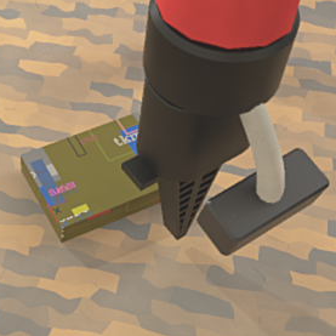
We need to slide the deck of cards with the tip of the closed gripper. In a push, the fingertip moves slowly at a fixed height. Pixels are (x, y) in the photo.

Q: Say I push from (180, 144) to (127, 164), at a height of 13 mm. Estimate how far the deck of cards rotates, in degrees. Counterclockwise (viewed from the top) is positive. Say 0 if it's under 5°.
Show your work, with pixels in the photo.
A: In the photo, it goes mostly left.
The center of mass is at (101, 174).
The push's line passes through the center of mass.
Pushing left, through the center of mass, slides it with almost no turn.
Answer: 0
